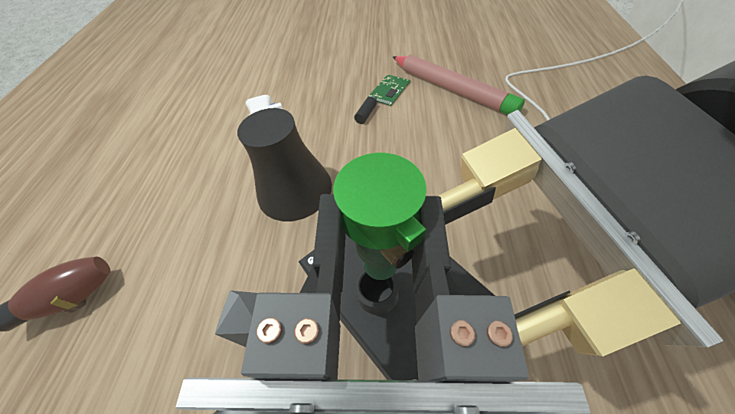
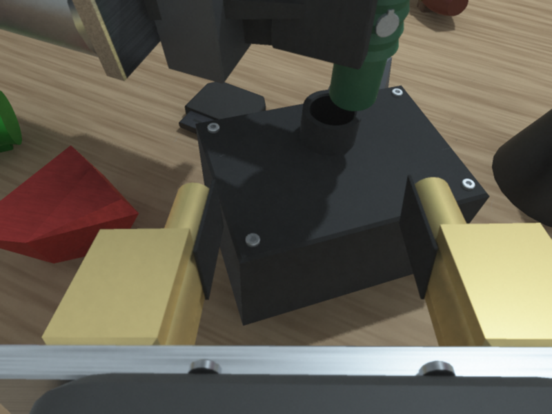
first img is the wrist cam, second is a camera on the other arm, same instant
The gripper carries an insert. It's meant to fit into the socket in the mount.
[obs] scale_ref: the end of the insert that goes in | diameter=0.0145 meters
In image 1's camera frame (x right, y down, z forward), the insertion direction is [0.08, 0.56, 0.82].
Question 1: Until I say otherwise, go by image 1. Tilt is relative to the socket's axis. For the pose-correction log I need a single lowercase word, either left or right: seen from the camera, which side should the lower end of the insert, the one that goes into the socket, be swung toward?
right
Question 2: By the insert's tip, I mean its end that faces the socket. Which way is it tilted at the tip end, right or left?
left
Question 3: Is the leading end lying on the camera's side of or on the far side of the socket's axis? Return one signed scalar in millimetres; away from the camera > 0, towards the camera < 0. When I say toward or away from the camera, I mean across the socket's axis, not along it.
5.4
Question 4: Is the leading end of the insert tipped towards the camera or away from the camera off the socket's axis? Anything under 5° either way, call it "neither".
neither
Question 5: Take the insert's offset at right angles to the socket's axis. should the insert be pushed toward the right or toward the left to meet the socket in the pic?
toward the left
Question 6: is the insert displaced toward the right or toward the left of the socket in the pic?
toward the right
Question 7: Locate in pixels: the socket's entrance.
[376, 284]
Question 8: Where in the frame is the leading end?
[380, 264]
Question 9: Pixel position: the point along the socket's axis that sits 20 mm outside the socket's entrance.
[373, 266]
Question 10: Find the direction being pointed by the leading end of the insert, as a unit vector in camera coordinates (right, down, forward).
[0.04, 0.56, 0.83]
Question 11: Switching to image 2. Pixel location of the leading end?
[352, 95]
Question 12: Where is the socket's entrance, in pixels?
[332, 108]
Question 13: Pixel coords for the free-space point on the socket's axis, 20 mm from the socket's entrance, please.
[343, 55]
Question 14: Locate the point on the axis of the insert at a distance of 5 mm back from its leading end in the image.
[355, 82]
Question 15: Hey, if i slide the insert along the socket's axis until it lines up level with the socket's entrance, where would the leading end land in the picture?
[347, 118]
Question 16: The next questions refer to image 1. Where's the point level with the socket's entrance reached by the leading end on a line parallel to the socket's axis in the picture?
[381, 272]
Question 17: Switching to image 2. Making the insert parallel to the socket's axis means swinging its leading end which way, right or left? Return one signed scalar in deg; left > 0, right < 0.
1
